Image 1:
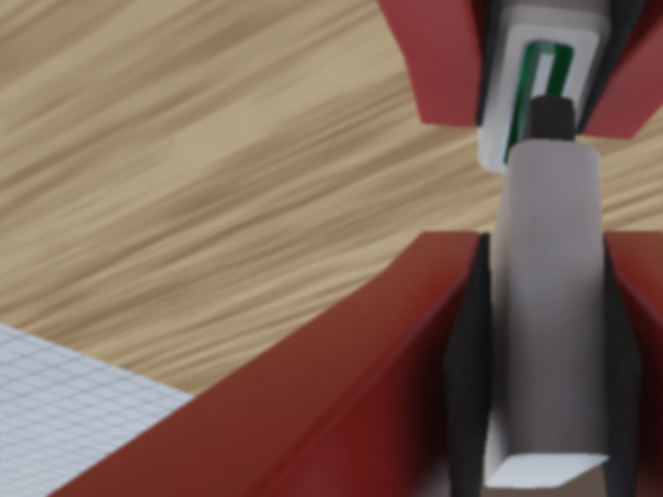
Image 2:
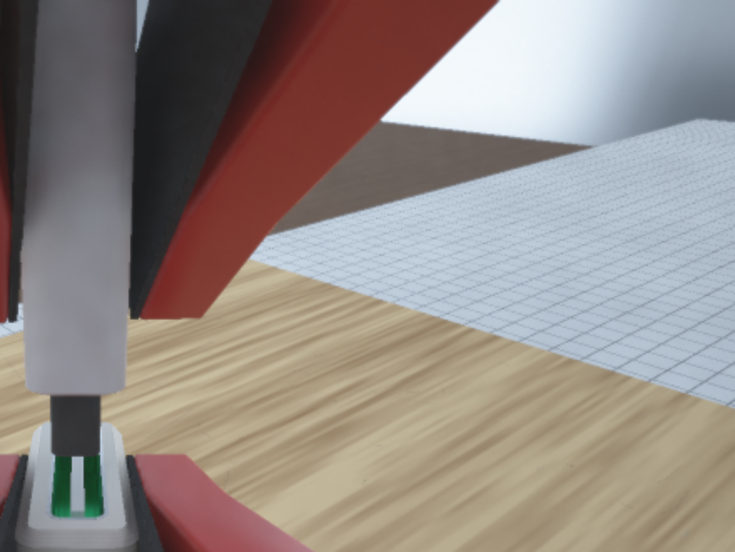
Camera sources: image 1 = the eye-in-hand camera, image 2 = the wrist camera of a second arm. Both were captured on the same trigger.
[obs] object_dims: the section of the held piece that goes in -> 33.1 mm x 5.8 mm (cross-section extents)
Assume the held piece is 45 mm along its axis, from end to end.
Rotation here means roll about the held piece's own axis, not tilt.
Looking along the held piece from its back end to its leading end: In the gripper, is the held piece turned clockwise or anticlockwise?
Clockwise
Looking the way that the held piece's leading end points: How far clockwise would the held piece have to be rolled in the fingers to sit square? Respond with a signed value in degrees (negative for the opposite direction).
-8
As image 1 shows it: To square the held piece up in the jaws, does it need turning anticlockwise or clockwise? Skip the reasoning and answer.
Anticlockwise
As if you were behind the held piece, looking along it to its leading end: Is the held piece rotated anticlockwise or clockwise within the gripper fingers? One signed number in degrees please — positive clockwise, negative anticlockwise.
8
